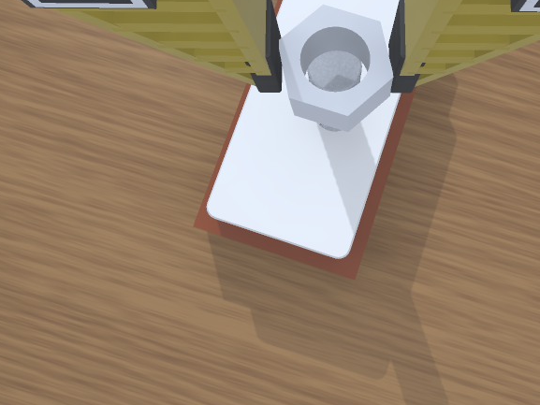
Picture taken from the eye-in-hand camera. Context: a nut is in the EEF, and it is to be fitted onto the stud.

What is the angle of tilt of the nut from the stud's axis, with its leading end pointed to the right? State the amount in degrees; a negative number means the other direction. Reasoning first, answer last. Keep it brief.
Leading end at (336, 80)
10 mm back along its center line: (335, 64)
If it were straight, that would be at (336, 67)
The difference has a component of 1.1 px to the left
At about 4.04 px/mm, that's 1.1 / 4.04 = 0.3 mm
Its top leans asin(0.3 / 10) = 2° that way, so its leading end points to the right
So: +2

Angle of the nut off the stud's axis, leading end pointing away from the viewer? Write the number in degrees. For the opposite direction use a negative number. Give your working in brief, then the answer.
Leading end at (336, 80)
10 mm back along its center line: (335, 64)
If it were straight, that would be at (336, 67)
The difference has a component of 2.5 px away from the viewer
At about 3.87 px/mm, that's 2.5 / 3.87 = 0.6 mm
Its top leans asin(0.6 / 10) = 3° that way, so its leading end points toward the viewer
So: -3

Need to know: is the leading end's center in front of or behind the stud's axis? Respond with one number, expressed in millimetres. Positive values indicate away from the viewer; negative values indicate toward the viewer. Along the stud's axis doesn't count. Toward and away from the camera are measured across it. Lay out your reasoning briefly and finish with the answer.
Leading end at (336, 80), stud at (334, 65)
Gap along the axis ≈ 8.0 mm
Pushed straight on, it lands at (336, 89)
Its miss has a component of 23.7 px toward the viewer
Scale that way ≈ 3.42 px/mm
Offset = 23.7 / 3.42 = 6.9 mm
So: -6.9

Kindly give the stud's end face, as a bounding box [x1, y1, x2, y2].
[308, 41, 360, 90]

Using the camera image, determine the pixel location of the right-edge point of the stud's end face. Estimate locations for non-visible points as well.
(360, 65)

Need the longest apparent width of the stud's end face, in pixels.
51

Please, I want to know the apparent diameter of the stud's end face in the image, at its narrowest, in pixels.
49

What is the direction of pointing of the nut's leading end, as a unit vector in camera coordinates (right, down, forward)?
[-0.01, 0.22, 0.98]

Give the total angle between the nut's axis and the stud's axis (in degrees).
4
